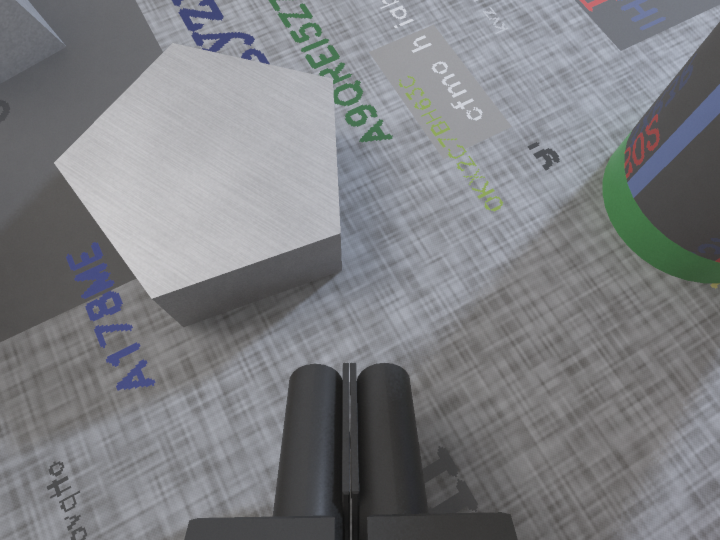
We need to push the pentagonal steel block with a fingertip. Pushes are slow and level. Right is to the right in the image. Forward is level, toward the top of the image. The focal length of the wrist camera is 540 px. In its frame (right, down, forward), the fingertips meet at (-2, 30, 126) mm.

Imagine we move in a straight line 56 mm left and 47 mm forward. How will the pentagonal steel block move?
It slides, and turns clockwise by about 35° (seen from above).
